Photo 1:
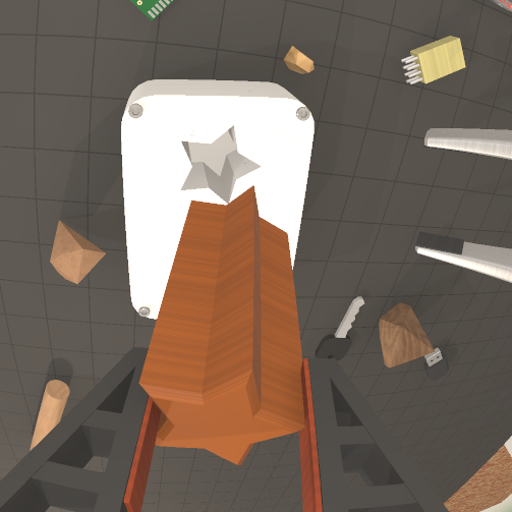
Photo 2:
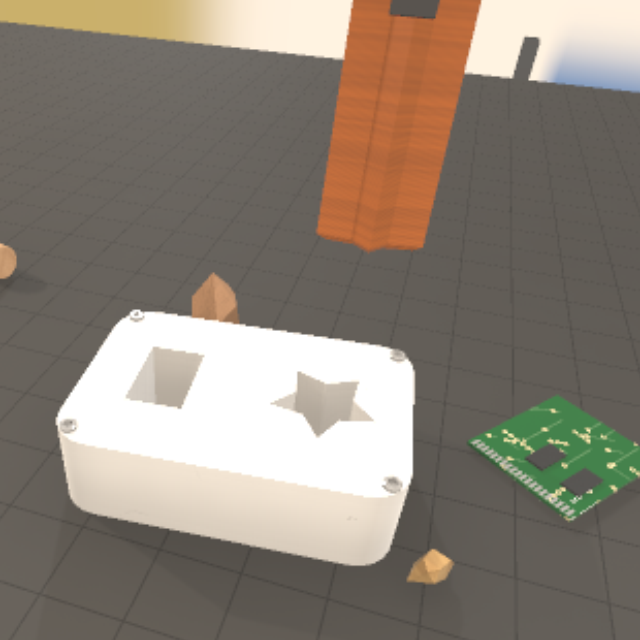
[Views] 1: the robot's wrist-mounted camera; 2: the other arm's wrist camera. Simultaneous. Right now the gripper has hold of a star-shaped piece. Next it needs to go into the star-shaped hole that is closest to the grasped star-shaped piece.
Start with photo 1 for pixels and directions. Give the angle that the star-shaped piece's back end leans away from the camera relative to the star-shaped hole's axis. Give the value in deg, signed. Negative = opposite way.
-4
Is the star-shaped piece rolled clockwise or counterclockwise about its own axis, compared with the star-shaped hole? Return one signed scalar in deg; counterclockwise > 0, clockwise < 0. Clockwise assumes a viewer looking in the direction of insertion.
2
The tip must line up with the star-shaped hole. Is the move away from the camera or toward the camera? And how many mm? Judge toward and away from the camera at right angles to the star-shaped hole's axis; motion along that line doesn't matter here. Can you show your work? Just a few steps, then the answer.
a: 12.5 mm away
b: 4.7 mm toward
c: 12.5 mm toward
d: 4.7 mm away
Photo 1: tip at (234, 228), star-shaped hole at (217, 166)
Photo 2: tip at (368, 241), star-shaped hole at (323, 401)
Let g be the gap along the axis, d the offset away from photo 1's camera, and s the offset to the right in photo 1
s ≈ -0.4 mm
In photo 1 it looks 16.9 mm out along the axis: 0.4 g + 0.92 d = 16.9
In photo 2 it looks 42.6 mm out along the axis: 0.78 g - 0.19 d - 0.59 s = 42.6
Solving: g = 53.2 mm, d = -4.7 mm
Final answer: d
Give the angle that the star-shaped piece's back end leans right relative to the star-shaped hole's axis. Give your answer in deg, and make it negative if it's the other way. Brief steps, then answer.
Tip at (234, 228)
50 mm back along its center line: (222, 374)
If it were straight, that would be at (278, 376)
The difference has a component of 53.0 px left
At about 5.9 px/mm, that's 53.0 / 5.9 = 9.0 mm
Its back end leans asin(9.0 / 50) = 10° that way, so its tip points right
Final answer: -10
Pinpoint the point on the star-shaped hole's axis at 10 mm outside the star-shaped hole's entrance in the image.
(220, 177)
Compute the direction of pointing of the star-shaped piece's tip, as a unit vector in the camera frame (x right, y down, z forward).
[0.07, -0.44, 0.89]
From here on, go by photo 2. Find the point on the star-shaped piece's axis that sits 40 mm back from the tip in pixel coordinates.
(402, 65)
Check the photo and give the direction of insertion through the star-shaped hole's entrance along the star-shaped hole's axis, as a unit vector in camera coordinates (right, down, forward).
[-0.03, 0.76, 0.65]
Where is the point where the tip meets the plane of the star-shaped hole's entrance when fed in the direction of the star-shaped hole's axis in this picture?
(338, 400)
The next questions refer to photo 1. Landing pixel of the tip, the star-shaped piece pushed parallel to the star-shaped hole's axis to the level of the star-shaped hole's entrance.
(212, 155)
